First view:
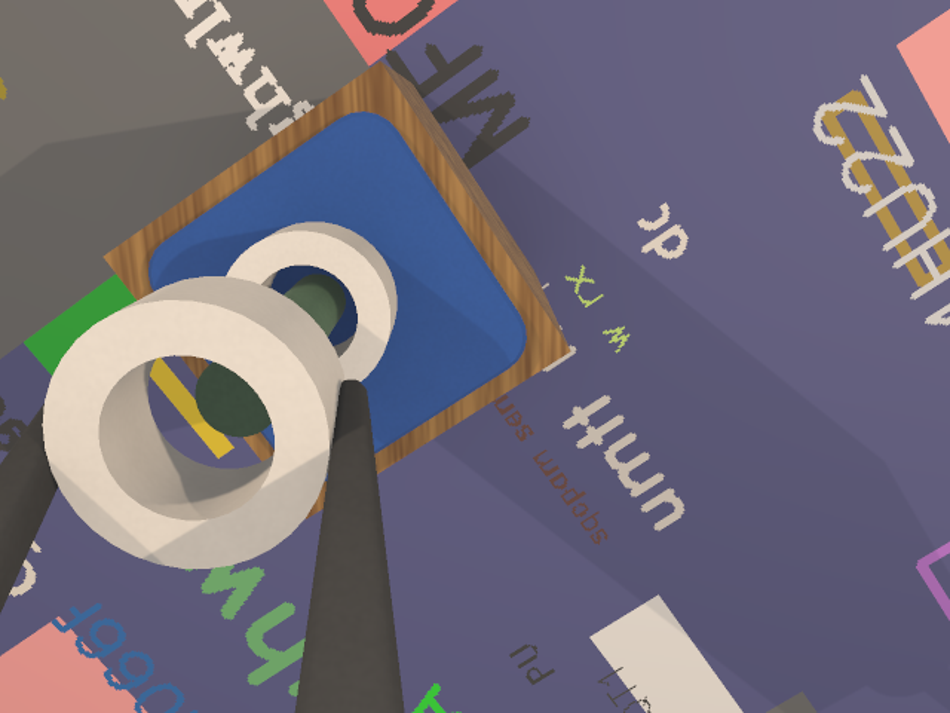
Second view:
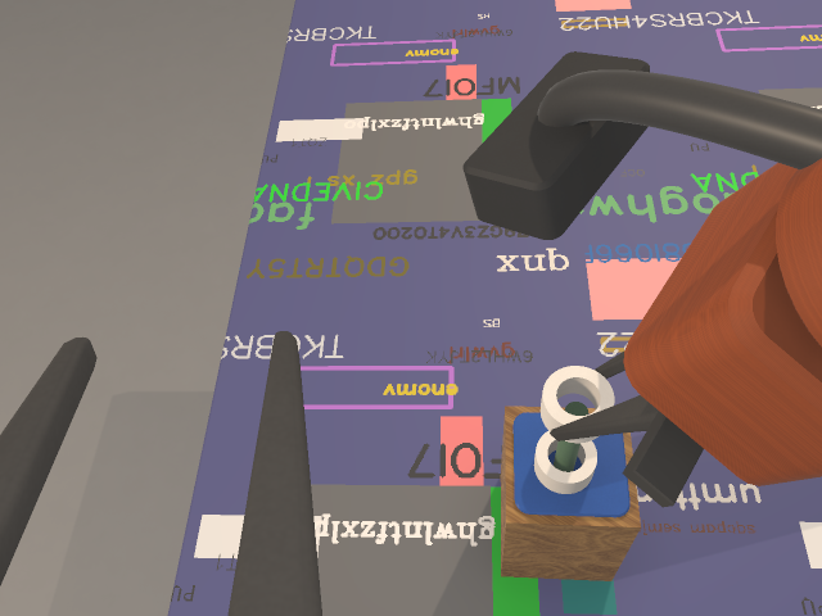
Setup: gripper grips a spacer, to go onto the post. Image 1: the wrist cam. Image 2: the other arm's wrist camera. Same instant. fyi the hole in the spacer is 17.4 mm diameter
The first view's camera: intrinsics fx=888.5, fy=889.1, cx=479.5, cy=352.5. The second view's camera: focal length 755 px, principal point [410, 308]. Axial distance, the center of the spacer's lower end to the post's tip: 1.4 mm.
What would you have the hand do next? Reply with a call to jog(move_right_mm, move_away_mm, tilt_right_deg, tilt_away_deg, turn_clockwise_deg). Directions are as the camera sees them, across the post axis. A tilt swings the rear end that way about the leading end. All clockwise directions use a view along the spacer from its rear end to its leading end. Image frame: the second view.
jog(0.7, 1.0, 0, 0, 0)
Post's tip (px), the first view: [237, 397]
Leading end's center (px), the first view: [224, 397]
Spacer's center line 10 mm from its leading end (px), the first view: [198, 426]
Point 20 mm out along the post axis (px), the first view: [184, 460]
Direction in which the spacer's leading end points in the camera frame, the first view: [-0.01, -0.25, 0.97]
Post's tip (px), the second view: [576, 411]
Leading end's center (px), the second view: [574, 412]
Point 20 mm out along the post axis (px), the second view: [582, 389]
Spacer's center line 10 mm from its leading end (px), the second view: [577, 400]
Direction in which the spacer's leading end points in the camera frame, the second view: [0.07, 0.56, 0.82]
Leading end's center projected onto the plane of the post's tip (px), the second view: [574, 413]
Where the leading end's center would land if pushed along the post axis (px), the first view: [227, 394]
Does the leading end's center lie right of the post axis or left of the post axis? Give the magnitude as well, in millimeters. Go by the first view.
Left, 1 mm
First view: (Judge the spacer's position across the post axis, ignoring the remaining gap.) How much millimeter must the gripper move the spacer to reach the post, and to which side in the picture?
1 mm to the right
